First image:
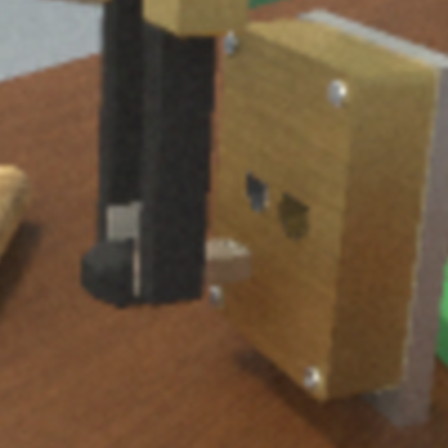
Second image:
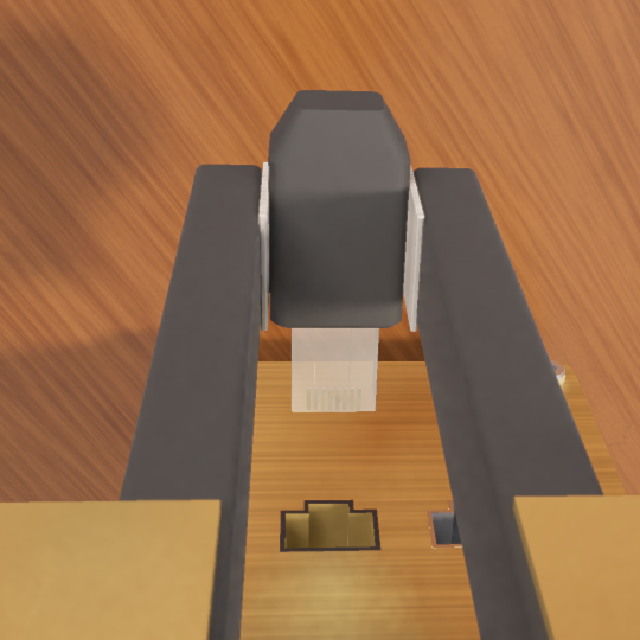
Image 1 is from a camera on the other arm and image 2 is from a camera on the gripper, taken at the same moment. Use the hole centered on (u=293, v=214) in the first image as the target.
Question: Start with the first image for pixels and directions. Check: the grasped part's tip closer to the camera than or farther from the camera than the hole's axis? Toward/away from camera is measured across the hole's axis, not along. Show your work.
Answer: The first image: tip at (241, 257), hole at (293, 214)
The second image: tip at (332, 399), hole at (329, 530)
Let g be the gap along the axis, d the offset away from the first image's camera, and s the offset downward in the first image
s ≈ 9.6 mm
In the first image it looks 15.1 mm out along the axis: 0.87 g + 0.49 d - 0.01 s = 15.1
In the second image it looks 0.1 mm across the axis (right is positive): 0.9 d - 0.43 s = 0.1
Solving: g = 14.8 mm, d = 4.7 mm
So: farther

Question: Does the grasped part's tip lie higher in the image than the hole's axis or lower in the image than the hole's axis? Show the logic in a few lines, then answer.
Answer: Tip at (241, 257), hole at (293, 214)
Gap along the axis ≈ 14.8 mm
Pushed straight in, it lands at (289, 251)
Its miss has a component of 35.7 px down in the image
Scale that way ≈ 3.73 px/mm
Offset = 35.7 / 3.73 = 9.6 mm
So: lower

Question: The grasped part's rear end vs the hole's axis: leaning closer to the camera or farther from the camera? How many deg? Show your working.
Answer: If it were straight, the grasped part would be seen about 63° from end-on
It's seen about 63° from end-on
Its rear end leans 63 - 63 = 0°
So: 0°
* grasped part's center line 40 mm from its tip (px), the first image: (100, 276)
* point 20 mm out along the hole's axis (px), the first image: (226, 222)
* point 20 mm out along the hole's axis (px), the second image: (332, 410)
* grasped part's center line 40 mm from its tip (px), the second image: (339, 128)
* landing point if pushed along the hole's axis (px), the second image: (331, 483)

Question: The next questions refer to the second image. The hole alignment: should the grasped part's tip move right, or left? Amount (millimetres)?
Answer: left, 0.1 mm

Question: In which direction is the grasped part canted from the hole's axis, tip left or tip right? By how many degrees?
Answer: 0°
